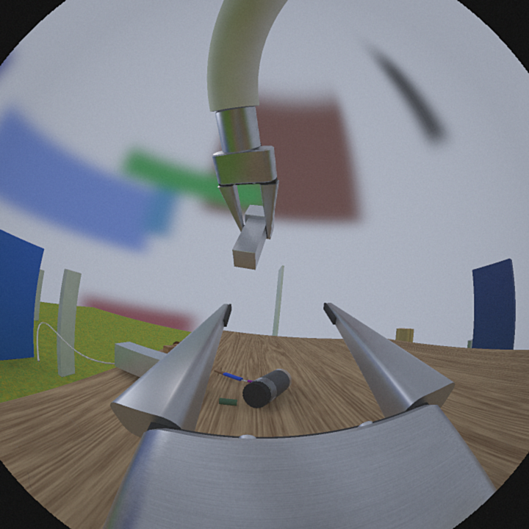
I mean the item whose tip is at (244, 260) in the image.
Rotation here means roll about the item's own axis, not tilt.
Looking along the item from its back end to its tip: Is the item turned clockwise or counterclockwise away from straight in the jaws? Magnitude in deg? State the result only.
8.0° counterclockwise
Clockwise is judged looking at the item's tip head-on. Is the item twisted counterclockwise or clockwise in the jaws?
Clockwise
